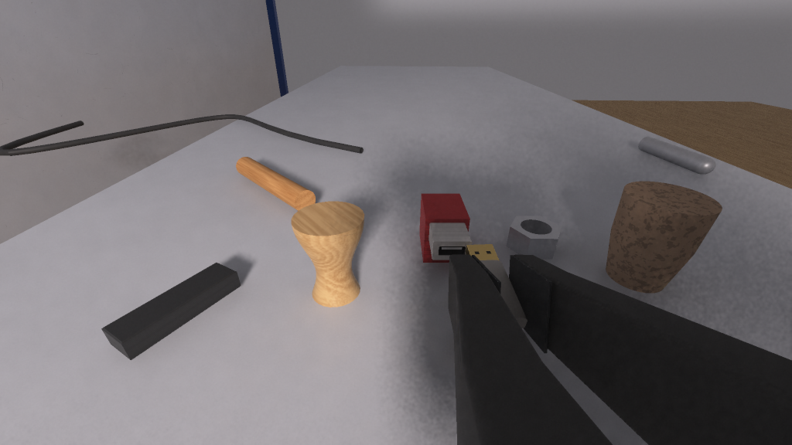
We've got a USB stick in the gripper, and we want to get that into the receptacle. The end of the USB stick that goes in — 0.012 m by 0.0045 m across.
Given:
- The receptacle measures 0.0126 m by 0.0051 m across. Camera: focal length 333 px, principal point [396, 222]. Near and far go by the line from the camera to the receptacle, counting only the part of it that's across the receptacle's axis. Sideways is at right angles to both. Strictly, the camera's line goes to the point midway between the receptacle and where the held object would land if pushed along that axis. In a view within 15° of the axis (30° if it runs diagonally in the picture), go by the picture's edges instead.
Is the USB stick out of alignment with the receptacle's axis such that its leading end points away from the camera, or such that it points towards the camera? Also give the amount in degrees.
Towards, 8.8 deg

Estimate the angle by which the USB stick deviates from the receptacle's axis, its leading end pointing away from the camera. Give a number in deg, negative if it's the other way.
-8.8

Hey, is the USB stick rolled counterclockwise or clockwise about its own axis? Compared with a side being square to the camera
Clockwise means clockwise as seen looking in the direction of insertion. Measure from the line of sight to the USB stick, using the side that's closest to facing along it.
Clockwise
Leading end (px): [478, 247]
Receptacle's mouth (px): [451, 251]
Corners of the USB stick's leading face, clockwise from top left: [466, 244], [492, 243], [490, 250], [465, 251]
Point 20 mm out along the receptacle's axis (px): [459, 278]
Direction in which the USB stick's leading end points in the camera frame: [-0.06, -0.61, 0.79]
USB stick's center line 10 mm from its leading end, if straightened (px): [483, 260]
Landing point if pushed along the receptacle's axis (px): [477, 245]
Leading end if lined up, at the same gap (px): [452, 253]
